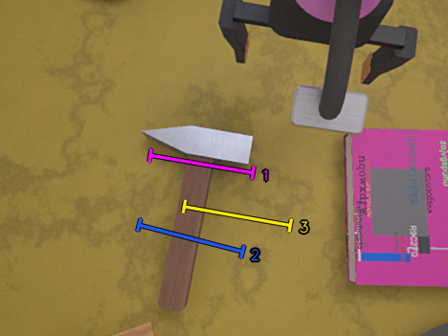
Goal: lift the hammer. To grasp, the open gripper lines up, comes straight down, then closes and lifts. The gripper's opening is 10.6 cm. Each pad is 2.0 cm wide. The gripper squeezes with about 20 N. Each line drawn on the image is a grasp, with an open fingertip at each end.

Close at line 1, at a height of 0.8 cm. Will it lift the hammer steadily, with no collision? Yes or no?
Yes
